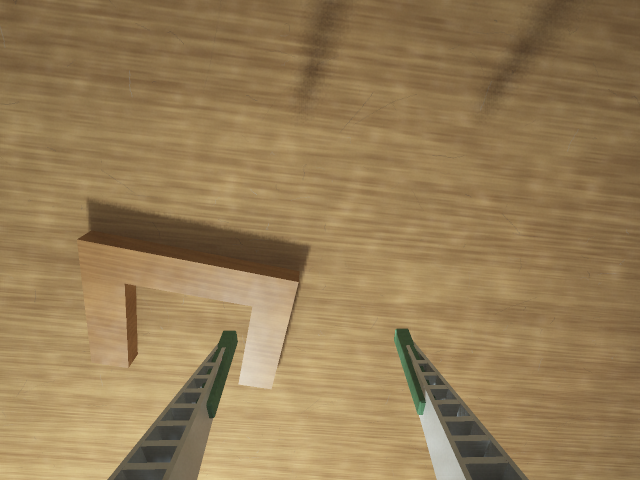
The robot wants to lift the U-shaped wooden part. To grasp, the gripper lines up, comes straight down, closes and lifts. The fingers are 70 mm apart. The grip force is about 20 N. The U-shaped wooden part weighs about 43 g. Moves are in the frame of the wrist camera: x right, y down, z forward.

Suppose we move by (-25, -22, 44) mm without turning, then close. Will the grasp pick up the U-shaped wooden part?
No.
